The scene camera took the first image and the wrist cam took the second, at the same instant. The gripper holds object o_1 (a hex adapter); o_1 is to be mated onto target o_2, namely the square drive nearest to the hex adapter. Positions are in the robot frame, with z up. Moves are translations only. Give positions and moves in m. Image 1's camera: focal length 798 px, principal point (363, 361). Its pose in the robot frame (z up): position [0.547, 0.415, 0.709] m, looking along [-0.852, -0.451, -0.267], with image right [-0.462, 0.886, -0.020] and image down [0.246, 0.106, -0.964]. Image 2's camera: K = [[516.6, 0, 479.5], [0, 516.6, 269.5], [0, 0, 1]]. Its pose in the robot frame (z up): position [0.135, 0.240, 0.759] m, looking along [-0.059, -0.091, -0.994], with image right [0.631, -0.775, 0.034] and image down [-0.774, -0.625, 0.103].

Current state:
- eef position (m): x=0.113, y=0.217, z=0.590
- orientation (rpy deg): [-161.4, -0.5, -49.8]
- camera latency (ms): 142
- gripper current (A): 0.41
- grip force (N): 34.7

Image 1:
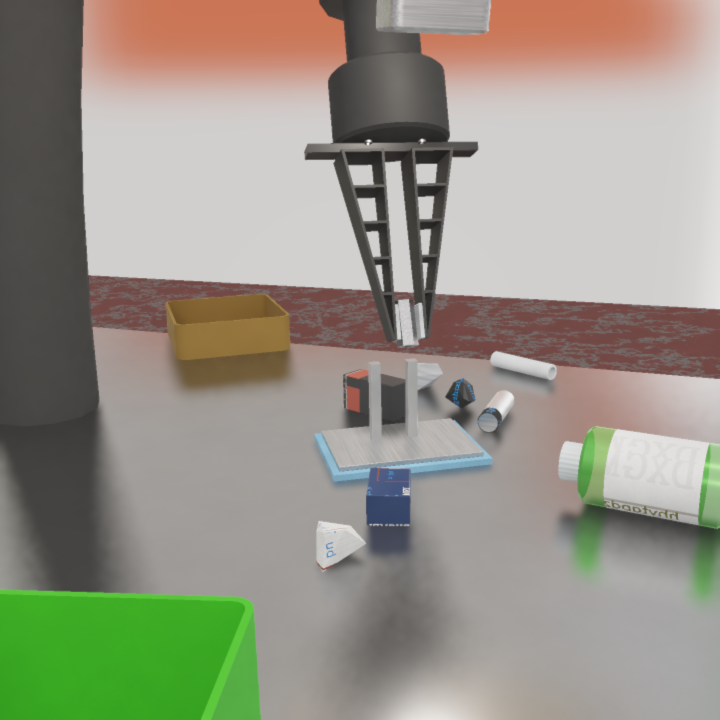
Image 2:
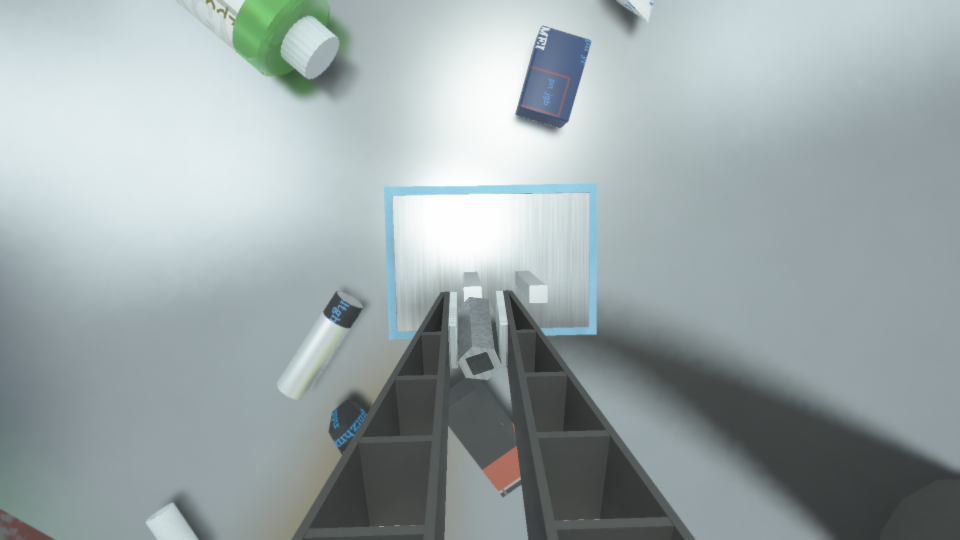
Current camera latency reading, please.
142 ms
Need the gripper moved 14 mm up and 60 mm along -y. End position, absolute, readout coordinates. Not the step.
x=0.113, y=0.157, z=0.604
